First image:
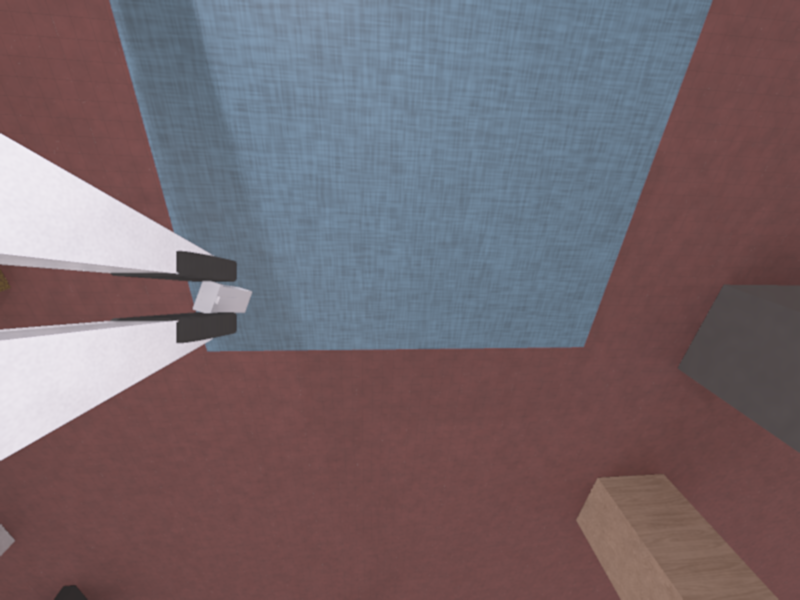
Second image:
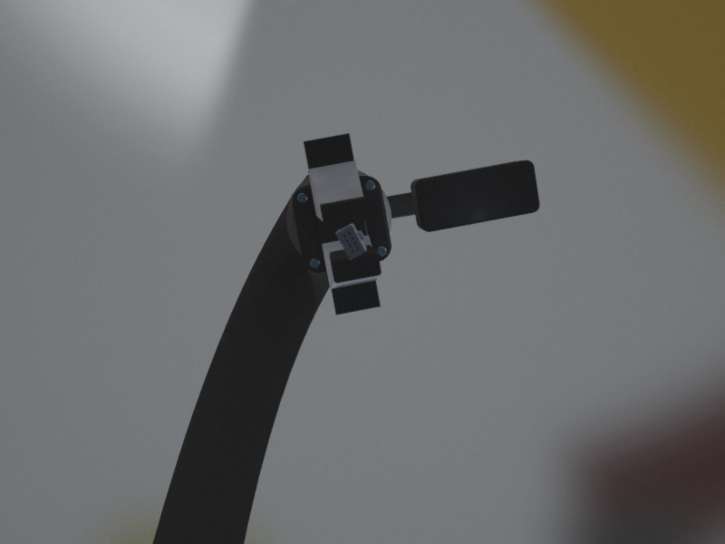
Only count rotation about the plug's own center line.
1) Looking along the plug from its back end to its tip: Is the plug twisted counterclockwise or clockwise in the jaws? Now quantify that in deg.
clockwise, 18°
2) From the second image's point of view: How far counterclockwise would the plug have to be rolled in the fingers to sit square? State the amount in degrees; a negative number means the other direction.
-18
